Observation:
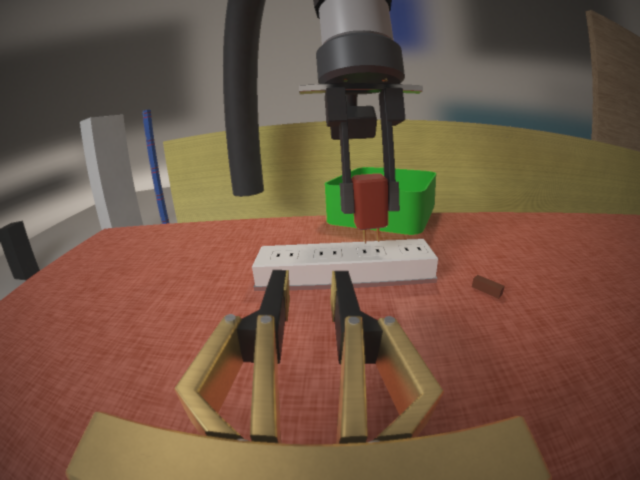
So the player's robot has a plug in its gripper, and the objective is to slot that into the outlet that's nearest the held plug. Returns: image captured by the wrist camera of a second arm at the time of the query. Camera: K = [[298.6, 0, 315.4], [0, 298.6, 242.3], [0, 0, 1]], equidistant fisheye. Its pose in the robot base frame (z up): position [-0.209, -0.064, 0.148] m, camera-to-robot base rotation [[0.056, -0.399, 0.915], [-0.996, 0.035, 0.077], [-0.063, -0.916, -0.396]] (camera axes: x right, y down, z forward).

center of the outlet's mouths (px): (371, 251)
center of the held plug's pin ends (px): (371, 241)
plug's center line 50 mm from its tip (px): (369, 190)
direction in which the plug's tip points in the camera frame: [0.11, 0.90, 0.43]
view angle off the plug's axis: 64 deg
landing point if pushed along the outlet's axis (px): (371, 250)

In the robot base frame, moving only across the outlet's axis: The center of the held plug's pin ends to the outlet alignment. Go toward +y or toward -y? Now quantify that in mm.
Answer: +y, 0.4 mm

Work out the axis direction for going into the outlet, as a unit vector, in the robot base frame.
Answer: [0.00, 0.00, -1.00]

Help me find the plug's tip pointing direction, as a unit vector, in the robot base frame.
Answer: [0.04, -0.04, -1.00]

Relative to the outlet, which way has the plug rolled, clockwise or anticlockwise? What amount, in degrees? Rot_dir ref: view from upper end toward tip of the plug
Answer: Hard to tell from this view: probably between 0 deg and 32 deg anticlockwise. A closer look or another angle would help.

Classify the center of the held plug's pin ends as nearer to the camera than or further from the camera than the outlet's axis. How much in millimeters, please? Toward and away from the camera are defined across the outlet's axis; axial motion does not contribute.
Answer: Hard to tell from this view: probably between 1.0 mm nearer and 9.0 mm further. A closer look or another angle would help.

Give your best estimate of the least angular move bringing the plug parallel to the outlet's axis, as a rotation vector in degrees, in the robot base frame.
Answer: [2, 2, 0]

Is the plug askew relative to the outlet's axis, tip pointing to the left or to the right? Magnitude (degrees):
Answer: right, 2 deg

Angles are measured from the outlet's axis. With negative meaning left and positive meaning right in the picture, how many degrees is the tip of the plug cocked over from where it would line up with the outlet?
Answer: 2°
